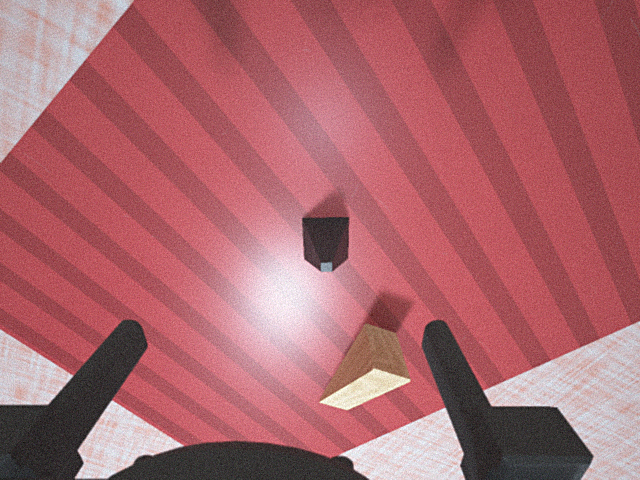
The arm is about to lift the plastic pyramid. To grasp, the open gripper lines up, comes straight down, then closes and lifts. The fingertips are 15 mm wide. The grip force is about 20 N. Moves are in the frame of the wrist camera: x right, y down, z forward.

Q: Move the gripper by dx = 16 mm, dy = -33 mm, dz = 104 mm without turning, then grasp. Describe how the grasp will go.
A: It's held firmly, and lifts cleanly.

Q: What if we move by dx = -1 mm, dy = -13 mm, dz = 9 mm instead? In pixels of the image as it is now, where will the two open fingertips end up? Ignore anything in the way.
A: [157, 291] and [410, 292]

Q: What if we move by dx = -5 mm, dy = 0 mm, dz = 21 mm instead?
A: [164, 317] and [394, 318]

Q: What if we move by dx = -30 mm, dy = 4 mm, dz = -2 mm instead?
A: [61, 345] and [340, 345]

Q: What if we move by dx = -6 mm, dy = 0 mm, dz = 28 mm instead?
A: [170, 313] and [388, 314]
